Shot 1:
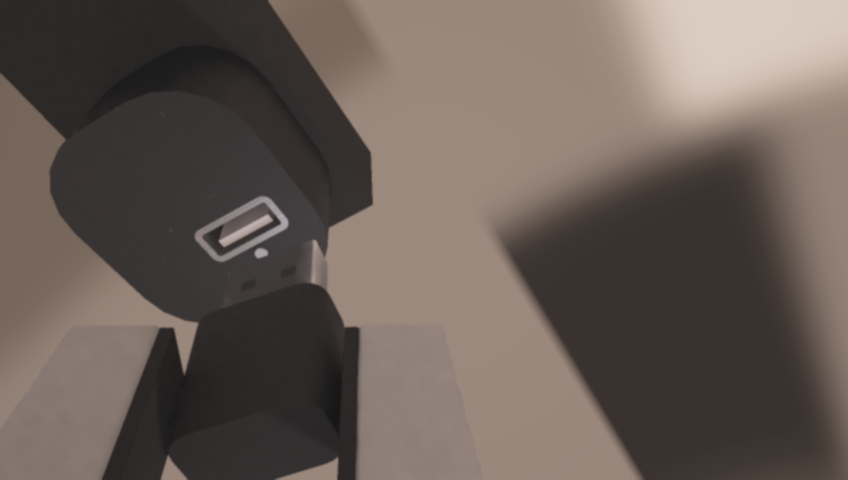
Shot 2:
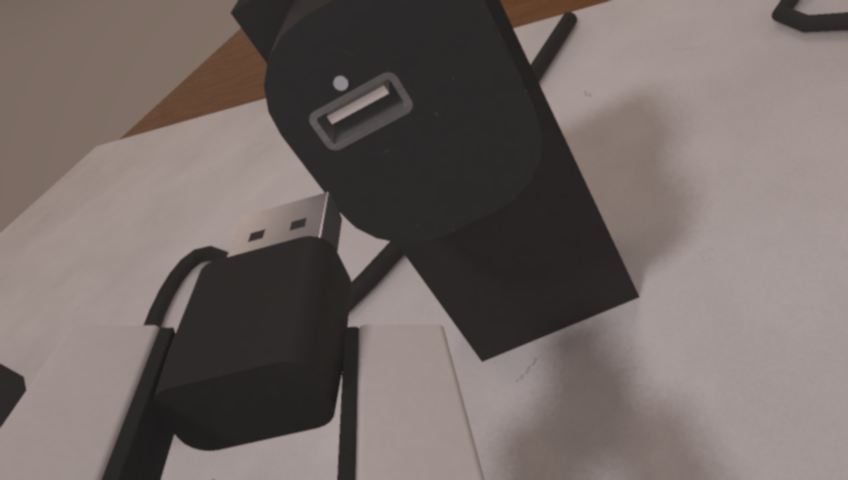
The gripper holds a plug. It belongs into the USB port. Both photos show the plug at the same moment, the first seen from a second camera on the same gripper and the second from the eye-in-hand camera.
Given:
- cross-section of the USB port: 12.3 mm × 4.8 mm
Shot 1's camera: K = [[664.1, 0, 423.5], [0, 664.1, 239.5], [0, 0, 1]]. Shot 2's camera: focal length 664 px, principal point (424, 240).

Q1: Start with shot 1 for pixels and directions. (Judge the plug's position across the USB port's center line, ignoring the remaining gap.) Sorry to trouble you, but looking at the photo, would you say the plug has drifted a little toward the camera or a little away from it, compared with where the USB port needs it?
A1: toward
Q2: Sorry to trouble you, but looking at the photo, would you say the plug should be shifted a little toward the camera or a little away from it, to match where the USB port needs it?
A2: away
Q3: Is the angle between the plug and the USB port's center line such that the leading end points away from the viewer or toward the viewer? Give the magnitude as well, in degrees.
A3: 1 deg away
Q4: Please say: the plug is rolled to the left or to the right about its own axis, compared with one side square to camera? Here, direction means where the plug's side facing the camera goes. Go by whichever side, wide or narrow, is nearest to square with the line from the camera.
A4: Left
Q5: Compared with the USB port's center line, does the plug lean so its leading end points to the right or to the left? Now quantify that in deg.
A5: 1 deg left
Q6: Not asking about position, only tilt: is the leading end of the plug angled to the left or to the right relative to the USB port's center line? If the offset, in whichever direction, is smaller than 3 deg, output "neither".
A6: neither
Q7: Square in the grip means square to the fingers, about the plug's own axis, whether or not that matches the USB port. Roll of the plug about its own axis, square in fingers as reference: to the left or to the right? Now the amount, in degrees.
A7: 21 deg left
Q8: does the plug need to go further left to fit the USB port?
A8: yes
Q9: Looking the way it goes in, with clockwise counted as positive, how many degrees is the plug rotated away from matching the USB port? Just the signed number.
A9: +11
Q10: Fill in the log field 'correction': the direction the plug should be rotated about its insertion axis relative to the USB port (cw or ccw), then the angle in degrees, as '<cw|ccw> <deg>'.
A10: ccw 11
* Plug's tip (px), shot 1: (279, 265)
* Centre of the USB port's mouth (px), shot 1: (241, 229)
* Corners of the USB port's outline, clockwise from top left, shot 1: (200, 236), (264, 201), (282, 223), (219, 256)
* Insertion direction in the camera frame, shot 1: [-0.08, -0.56, 0.82]
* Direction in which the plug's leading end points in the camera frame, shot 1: [-0.11, -0.55, 0.83]
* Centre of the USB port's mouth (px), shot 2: (360, 112)
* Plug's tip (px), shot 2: (292, 217)
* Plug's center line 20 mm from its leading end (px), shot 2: (264, 329)
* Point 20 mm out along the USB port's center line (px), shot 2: (355, 184)
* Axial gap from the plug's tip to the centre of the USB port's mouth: 18 mm
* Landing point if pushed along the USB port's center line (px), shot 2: (306, 149)
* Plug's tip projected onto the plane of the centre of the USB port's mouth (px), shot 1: (290, 196)
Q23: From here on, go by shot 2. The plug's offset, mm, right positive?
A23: -7 mm
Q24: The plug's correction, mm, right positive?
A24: 7 mm
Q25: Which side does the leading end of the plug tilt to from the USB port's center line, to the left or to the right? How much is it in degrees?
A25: 1 deg right
